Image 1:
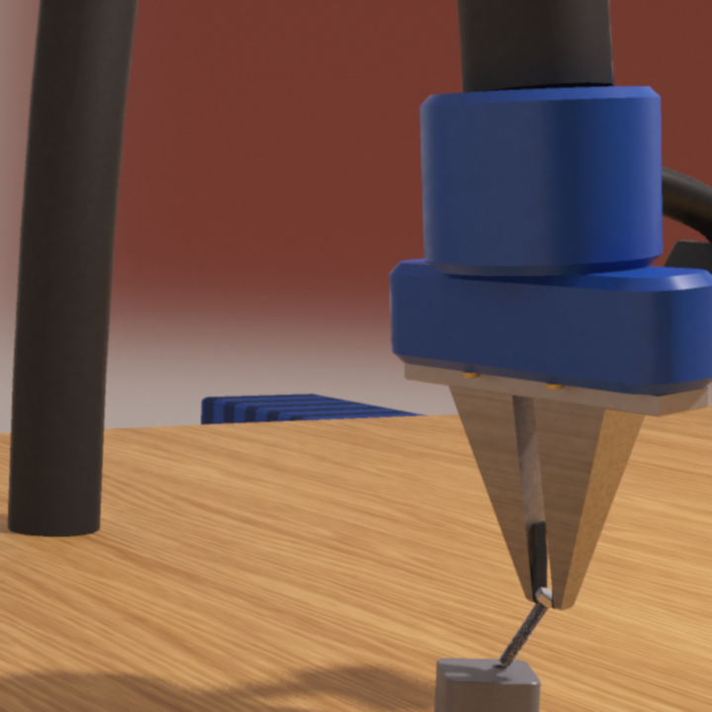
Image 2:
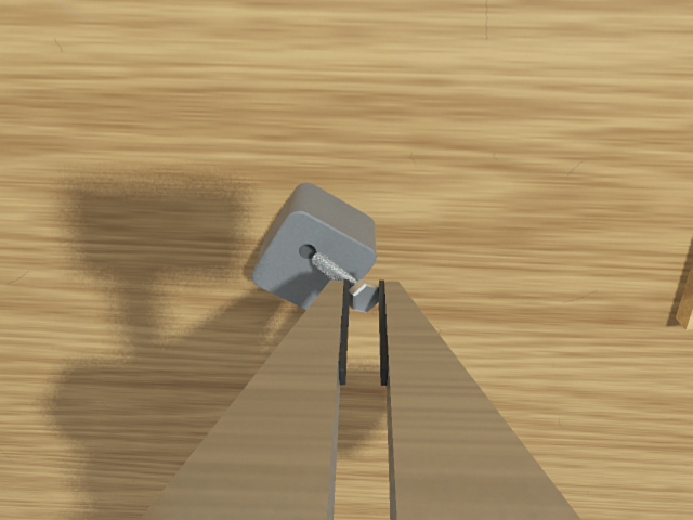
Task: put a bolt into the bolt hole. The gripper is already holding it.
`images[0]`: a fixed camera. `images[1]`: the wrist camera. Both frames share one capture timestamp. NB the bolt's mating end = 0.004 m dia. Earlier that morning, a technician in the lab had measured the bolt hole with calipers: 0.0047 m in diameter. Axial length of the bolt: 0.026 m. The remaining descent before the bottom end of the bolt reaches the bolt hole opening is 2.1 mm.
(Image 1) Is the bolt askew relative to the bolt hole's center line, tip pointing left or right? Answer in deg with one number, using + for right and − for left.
-28

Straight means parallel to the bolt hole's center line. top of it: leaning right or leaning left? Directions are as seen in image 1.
right

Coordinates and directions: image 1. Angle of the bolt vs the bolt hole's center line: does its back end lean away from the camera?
No

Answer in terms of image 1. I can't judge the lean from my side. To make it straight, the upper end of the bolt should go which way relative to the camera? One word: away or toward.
away

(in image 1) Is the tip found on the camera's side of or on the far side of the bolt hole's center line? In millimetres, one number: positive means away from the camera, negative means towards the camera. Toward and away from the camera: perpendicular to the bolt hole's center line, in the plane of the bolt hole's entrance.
-2.9

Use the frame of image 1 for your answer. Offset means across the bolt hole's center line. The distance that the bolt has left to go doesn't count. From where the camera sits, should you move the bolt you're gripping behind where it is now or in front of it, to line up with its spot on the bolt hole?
Behind

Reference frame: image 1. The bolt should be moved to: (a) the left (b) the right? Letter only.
a

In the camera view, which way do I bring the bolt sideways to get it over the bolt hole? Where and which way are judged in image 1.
To the left
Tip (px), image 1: (504, 662)
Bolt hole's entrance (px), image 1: (499, 666)
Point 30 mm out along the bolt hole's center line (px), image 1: (504, 566)
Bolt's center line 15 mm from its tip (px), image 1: (530, 623)
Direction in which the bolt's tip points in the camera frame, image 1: [-0.48, 0.82, 0.32]
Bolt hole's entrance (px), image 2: (307, 251)
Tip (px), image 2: (318, 259)
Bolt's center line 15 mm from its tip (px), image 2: (343, 280)
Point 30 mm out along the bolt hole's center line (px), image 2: (292, 329)
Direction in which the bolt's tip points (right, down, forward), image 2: [-0.44, -0.32, 0.84]
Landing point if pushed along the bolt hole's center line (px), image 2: (319, 255)
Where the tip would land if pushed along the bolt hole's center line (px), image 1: (503, 669)

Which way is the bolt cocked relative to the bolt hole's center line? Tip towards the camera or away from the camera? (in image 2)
Away
